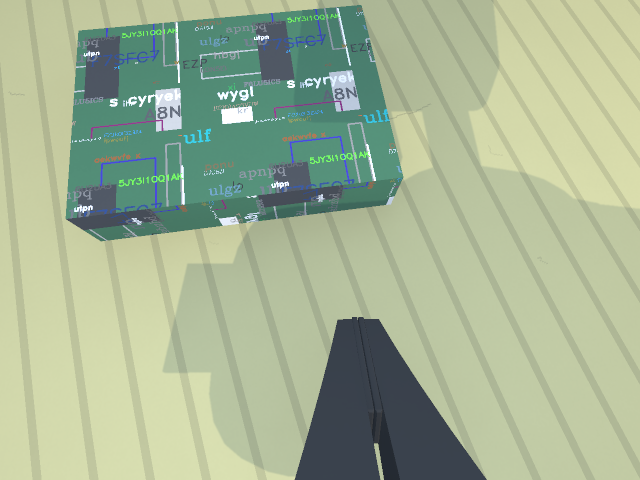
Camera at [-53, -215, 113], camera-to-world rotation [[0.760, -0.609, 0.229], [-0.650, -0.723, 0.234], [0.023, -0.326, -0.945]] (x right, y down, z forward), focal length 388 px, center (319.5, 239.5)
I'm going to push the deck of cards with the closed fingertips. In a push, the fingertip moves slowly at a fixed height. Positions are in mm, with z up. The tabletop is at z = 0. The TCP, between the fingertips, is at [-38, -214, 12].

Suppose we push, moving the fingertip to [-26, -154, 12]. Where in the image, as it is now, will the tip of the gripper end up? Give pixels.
[250, 146]

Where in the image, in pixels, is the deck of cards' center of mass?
[236, 118]

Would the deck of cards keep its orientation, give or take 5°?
Yes

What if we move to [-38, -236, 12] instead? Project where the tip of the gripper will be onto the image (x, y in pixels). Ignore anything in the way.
[417, 401]

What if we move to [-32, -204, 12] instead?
[344, 287]

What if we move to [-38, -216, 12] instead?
[361, 336]

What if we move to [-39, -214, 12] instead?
[352, 335]
